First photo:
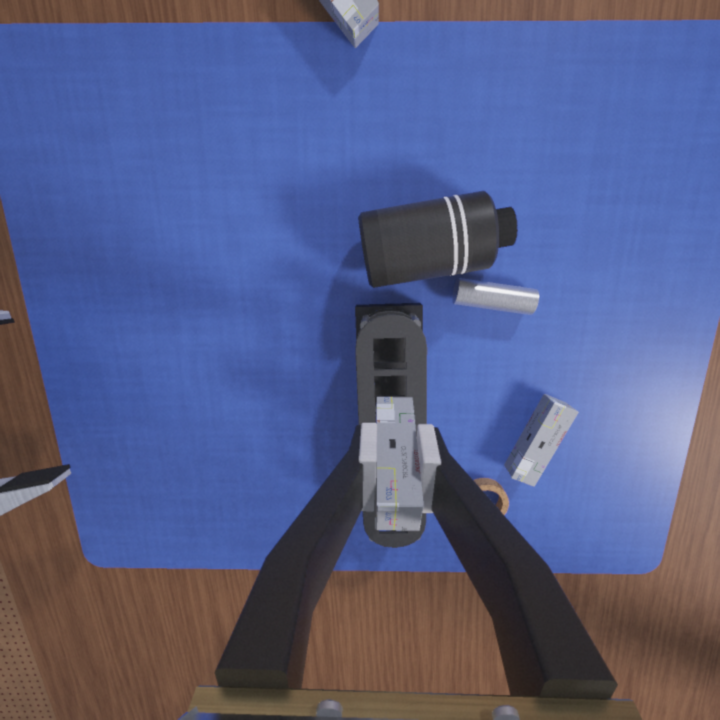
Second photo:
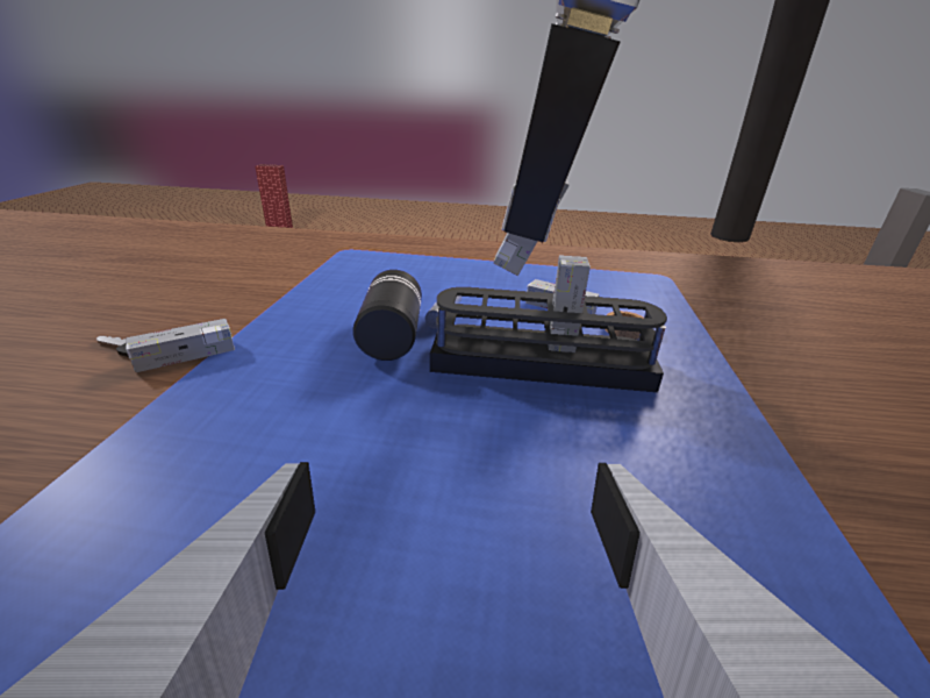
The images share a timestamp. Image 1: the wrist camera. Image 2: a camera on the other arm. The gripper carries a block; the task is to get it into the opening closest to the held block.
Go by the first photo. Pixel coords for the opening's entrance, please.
(390, 391)
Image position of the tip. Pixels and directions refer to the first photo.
(393, 409)
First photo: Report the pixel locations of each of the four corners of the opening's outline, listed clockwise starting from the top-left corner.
(373, 376), (406, 375), (406, 405), (374, 406)
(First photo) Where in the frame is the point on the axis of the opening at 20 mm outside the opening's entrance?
(391, 404)
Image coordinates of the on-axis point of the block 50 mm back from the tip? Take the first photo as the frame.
(398, 501)
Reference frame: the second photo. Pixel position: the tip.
(506, 265)
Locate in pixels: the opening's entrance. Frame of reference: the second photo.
(501, 301)
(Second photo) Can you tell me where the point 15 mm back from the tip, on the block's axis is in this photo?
(518, 243)
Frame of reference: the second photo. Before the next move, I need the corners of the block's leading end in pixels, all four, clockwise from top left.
(496, 255), (519, 267), (517, 276), (493, 263)
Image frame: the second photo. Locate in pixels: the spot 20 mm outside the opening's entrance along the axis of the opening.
(503, 270)
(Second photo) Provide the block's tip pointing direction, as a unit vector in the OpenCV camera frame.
[-0.42, 0.76, 0.50]
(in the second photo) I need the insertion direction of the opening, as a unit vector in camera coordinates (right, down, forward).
[-0.03, 0.87, 0.50]
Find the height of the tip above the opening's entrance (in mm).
22.9 mm
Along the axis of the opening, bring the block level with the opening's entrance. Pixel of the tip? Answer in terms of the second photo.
(503, 300)
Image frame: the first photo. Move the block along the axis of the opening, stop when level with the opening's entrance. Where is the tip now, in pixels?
(392, 393)
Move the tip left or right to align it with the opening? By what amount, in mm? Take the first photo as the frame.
left, 0.7 mm
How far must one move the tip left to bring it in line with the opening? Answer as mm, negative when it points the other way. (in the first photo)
0.7
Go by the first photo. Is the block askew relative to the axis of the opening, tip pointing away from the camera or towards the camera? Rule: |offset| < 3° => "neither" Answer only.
towards
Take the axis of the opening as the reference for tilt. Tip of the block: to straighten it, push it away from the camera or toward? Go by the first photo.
Away
